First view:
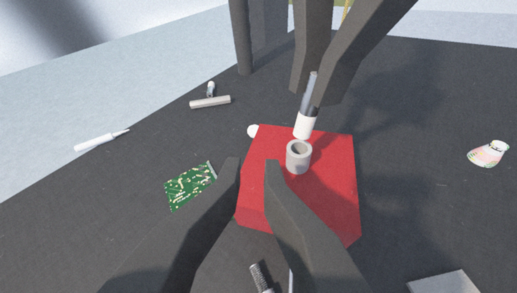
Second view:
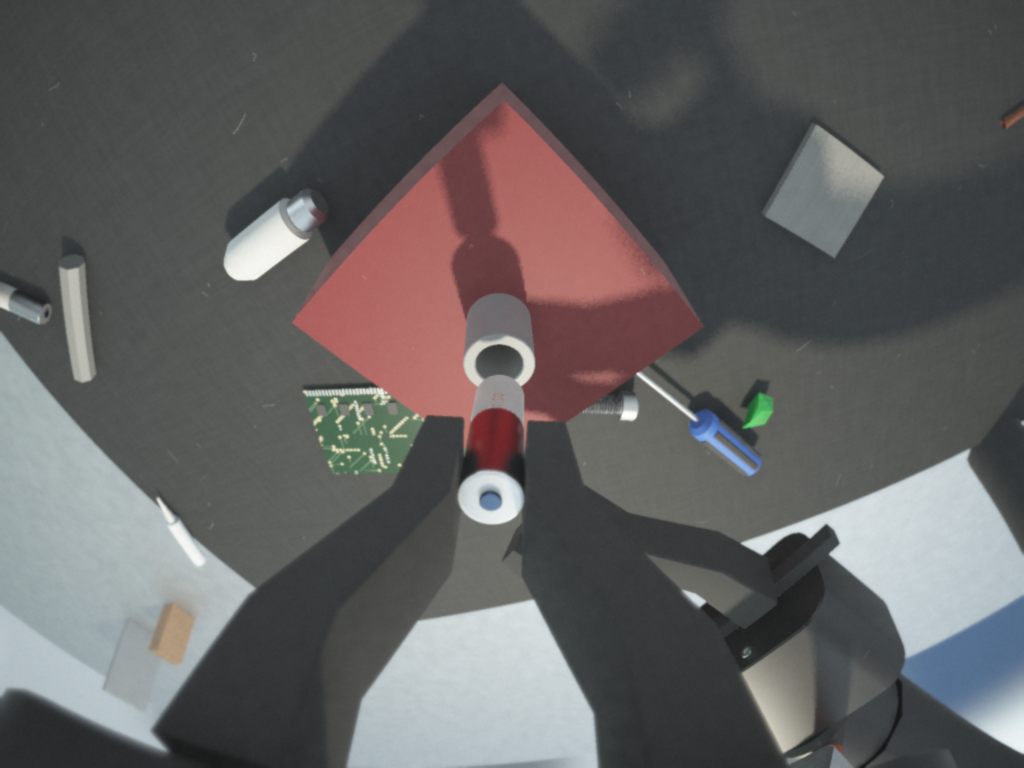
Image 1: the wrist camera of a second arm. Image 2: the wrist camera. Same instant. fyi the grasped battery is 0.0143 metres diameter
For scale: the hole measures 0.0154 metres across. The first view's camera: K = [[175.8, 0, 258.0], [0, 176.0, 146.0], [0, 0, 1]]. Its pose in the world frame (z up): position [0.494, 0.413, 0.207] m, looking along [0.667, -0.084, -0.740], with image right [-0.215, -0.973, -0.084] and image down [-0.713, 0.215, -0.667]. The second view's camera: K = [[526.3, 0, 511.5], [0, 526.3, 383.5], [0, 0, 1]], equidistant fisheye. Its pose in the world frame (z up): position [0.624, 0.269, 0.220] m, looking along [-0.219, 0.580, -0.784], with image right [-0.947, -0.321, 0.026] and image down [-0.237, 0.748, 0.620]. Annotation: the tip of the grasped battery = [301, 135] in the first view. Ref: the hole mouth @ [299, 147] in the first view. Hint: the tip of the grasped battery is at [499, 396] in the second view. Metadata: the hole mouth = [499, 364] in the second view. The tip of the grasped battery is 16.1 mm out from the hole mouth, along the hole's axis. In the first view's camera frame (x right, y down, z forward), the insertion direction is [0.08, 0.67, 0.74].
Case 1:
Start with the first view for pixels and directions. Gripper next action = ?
Swing the grasped battery's rear end 8° left and 12° to the near side, pivoting on its tip. Then slide it straight in.
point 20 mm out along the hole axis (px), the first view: [301, 131]
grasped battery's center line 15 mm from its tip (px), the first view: [306, 119]
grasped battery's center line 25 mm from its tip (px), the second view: [495, 439]
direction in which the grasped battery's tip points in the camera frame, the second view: [0.02, -0.41, 0.91]
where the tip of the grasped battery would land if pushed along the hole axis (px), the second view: [499, 364]
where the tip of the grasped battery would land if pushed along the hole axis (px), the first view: [299, 147]
